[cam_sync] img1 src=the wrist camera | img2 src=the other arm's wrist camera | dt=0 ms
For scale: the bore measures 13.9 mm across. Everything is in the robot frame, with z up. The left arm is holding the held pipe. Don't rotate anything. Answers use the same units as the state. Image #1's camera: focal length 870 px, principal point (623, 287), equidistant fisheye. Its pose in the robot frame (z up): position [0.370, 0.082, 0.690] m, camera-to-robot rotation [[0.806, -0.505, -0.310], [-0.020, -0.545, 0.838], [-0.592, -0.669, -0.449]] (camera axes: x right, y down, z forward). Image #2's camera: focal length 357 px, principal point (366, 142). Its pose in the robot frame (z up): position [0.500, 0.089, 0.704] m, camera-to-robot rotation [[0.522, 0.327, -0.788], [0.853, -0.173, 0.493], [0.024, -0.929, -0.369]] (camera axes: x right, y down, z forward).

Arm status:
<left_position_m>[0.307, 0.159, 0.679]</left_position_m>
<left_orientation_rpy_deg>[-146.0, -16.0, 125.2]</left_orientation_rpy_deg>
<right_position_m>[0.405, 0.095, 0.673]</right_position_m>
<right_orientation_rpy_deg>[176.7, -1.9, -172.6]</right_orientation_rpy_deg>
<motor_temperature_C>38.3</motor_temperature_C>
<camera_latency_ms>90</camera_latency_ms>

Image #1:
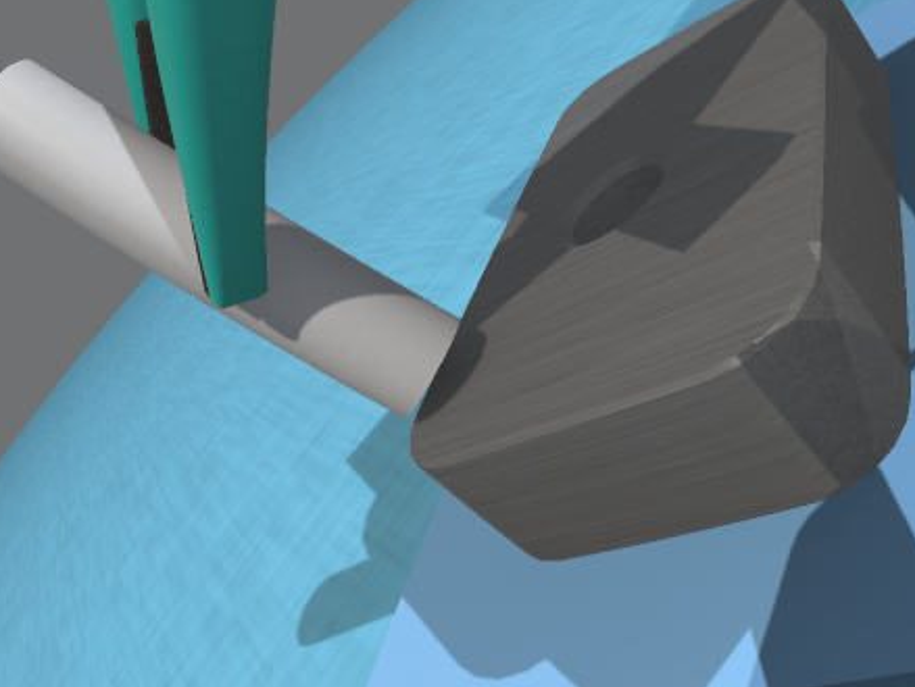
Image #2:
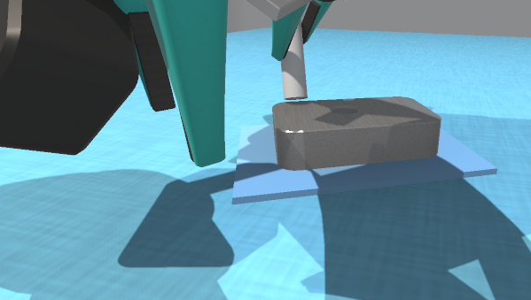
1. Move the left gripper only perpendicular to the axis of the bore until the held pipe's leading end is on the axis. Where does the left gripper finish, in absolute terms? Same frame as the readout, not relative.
[0.330, 0.177, 0.679]

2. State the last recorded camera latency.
90 ms
